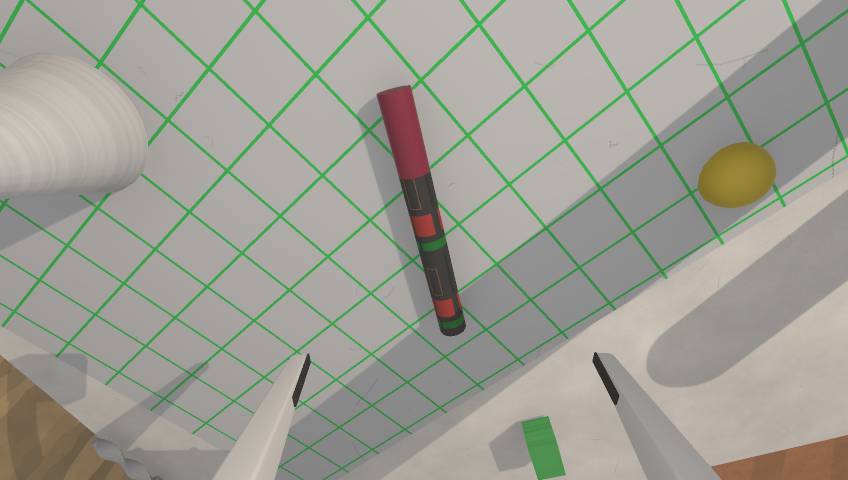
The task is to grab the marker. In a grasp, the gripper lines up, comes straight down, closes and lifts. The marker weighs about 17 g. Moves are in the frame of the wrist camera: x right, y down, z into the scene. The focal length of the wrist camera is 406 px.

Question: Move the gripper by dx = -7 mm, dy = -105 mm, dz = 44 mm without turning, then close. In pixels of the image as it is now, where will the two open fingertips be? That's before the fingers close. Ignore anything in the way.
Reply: (321, 100) and (537, 99)

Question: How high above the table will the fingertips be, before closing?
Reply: 7 mm

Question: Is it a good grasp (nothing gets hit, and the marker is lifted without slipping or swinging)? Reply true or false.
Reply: true
